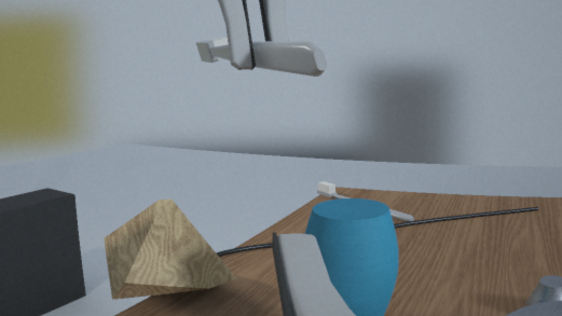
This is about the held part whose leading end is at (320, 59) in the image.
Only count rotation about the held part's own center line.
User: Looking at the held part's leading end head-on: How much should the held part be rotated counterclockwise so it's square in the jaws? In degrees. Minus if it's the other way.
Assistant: -17
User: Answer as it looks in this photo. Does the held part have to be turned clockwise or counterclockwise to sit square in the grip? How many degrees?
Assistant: Clockwise, 17°
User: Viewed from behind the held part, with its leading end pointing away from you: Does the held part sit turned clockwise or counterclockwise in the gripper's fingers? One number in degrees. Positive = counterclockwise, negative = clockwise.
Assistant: -17
